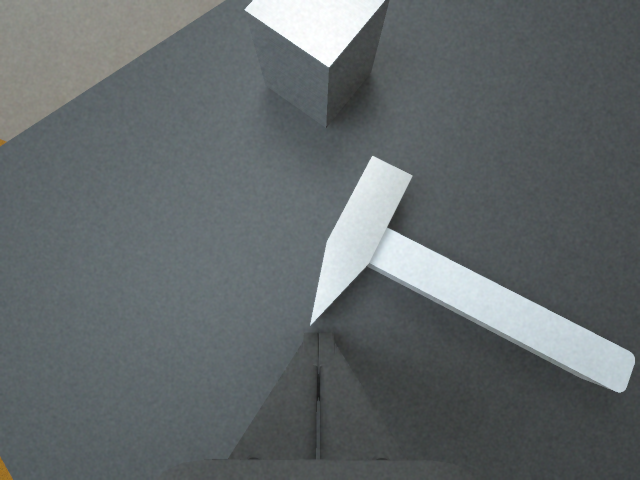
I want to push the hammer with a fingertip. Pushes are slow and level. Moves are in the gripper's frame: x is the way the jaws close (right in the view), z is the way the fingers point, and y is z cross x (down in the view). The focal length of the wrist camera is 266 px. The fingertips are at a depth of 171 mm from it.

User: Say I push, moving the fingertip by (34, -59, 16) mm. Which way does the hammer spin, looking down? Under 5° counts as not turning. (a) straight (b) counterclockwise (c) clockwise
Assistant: a
